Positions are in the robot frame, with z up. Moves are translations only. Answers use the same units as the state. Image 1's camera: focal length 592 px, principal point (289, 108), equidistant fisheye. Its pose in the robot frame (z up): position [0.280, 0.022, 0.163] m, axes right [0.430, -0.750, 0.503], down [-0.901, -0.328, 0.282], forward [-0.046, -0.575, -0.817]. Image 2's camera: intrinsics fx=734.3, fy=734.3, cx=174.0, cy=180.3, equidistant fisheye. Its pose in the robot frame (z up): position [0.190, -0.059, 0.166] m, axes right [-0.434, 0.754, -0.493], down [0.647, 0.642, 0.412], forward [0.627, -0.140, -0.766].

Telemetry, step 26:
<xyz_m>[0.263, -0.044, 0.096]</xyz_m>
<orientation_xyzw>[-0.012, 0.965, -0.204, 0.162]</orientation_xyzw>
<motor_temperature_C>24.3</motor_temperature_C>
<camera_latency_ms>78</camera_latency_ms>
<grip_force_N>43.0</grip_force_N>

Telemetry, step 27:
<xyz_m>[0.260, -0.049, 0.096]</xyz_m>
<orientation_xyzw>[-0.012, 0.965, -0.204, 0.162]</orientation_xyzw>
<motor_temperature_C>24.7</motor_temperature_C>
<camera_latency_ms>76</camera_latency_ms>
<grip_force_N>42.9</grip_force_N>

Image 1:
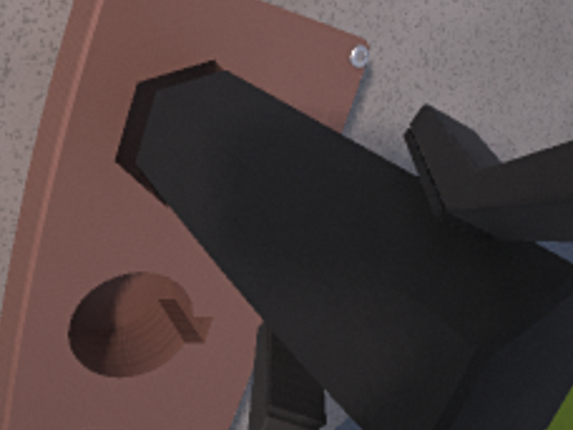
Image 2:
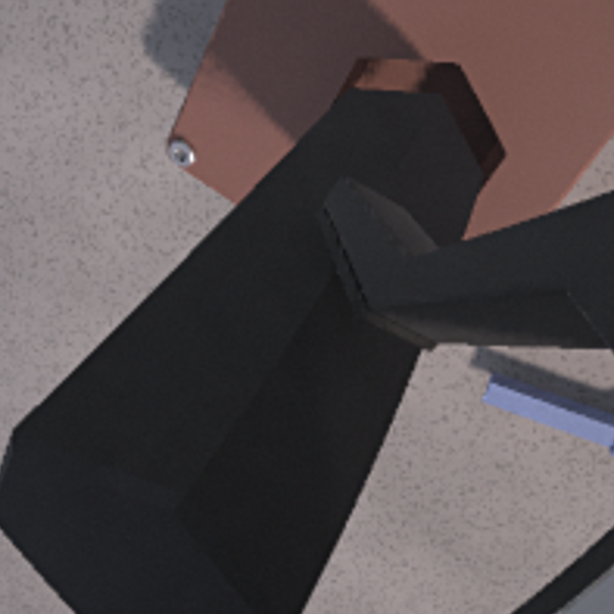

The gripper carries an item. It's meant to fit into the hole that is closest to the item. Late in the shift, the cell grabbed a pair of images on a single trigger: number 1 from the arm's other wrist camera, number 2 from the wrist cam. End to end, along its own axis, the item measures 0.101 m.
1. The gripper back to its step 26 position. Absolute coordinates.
[0.263, -0.044, 0.096]

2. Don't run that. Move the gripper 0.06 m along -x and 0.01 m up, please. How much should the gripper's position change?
[-0.060, 0.000, 0.010]
